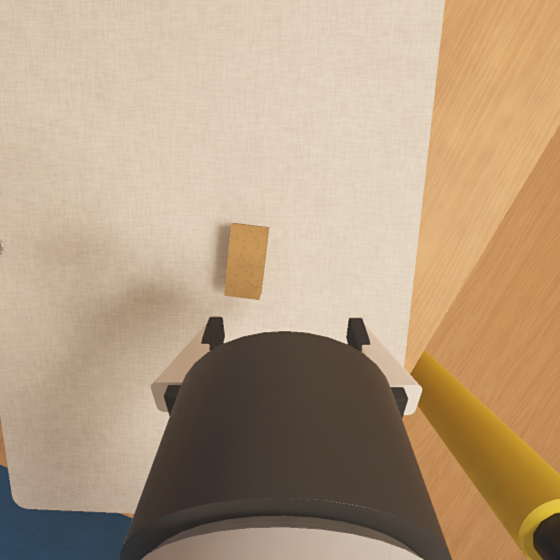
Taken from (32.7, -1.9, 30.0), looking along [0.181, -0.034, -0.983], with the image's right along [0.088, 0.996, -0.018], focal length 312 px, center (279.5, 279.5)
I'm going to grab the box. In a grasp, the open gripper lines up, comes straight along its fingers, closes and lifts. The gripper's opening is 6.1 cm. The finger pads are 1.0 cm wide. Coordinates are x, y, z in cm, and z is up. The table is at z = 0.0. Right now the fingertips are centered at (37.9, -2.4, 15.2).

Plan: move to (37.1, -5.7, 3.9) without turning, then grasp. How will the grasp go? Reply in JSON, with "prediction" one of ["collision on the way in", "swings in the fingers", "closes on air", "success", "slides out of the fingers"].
{"prediction": "closes on air"}

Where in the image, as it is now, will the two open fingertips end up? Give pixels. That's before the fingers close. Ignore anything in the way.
(210, 276) and (282, 277)

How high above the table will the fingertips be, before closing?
3.9 cm
